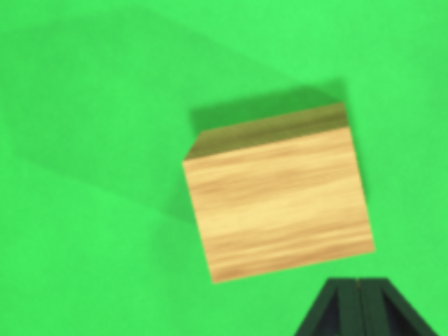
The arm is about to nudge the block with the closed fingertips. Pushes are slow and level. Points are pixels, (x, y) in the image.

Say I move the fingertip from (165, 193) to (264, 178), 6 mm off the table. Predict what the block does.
It slides along with almost no turn.
